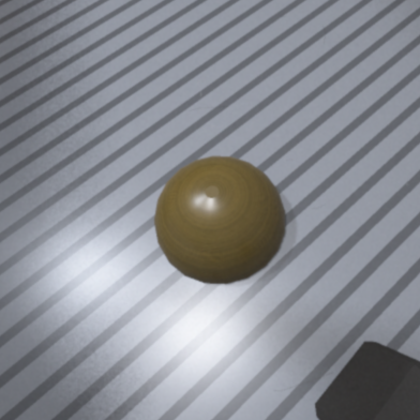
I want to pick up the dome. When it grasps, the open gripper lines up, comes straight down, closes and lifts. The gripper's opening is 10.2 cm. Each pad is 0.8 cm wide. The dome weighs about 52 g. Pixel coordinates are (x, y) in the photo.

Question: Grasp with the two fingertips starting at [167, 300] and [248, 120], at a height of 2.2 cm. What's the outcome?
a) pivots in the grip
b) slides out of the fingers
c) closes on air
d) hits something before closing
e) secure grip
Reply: b
